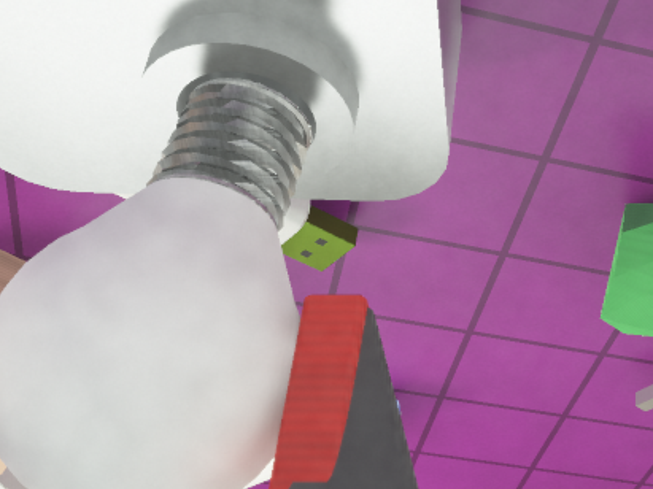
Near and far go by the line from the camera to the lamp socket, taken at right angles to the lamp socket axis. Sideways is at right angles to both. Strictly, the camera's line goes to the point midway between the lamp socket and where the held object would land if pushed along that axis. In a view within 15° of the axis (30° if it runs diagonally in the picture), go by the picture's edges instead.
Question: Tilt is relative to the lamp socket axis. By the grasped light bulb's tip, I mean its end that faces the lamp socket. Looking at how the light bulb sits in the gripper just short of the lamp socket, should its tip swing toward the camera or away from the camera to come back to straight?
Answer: Its tip should swing 3.4° away from the camera.

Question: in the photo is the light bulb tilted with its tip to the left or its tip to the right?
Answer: right

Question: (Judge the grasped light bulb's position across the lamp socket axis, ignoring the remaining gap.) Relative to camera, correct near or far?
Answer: Far

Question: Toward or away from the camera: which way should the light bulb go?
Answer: Away from the camera
